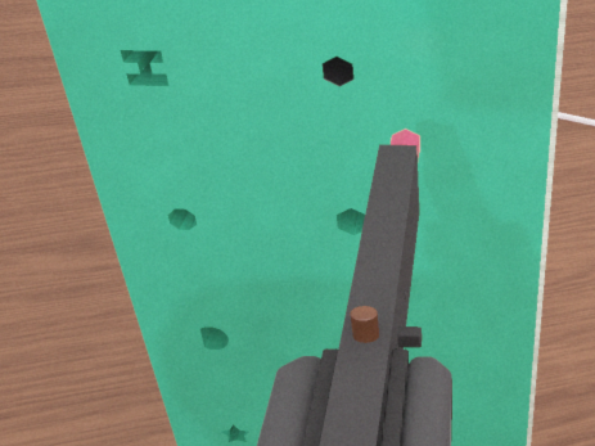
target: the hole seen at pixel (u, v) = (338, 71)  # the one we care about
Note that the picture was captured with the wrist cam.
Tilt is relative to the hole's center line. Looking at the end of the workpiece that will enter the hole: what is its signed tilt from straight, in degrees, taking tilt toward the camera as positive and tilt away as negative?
3°

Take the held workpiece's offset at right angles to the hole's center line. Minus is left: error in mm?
10.4 mm

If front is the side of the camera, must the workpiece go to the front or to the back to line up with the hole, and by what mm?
To the front, 1.2 mm.
